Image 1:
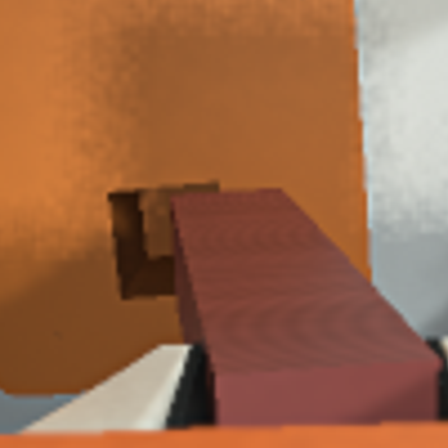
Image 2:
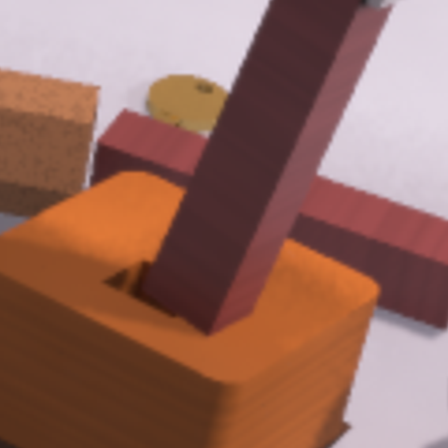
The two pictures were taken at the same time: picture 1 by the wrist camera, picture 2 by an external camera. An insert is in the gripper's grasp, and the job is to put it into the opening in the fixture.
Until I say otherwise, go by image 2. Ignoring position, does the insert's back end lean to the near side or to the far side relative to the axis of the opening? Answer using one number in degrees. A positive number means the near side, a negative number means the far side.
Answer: 4

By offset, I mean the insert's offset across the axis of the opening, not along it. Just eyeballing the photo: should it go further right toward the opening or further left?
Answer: It should go further left.

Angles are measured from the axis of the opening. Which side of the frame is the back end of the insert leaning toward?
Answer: Right

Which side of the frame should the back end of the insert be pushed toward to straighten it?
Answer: Left

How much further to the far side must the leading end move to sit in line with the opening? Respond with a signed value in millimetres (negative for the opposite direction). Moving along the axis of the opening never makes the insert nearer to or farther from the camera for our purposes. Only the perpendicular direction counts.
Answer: 4

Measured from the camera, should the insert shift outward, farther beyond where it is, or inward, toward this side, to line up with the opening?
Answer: Outward

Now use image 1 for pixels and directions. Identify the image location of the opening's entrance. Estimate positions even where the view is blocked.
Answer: (168,241)

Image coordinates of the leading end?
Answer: (228,245)

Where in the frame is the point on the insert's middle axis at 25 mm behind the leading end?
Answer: (247,287)

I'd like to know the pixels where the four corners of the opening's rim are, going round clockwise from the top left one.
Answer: (107,192), (219,181), (229,290), (120,299)

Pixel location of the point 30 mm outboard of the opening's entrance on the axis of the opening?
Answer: (137,295)

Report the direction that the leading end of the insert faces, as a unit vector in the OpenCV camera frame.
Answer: [-0.16, -0.38, 0.91]

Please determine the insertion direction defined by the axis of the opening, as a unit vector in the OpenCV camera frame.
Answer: [0.00, -0.39, 0.92]

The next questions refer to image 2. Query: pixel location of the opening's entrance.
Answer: (158,287)

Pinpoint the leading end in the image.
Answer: (196,301)

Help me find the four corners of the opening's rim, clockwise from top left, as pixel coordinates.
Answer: (101,282), (143,258), (215,293), (173,318)

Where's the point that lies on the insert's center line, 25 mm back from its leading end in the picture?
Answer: (247,190)

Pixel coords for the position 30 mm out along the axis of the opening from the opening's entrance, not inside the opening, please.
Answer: (196,142)

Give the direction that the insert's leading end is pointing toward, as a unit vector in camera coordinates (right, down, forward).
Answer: [-0.35, 0.87, 0.35]

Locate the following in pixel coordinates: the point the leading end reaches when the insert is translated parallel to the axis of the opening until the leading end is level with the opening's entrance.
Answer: (194,308)

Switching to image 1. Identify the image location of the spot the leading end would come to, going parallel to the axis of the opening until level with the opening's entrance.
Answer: (229,243)

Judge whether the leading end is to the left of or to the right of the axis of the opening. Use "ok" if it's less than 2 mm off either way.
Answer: Right

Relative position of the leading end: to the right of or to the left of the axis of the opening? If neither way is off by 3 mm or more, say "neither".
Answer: Right
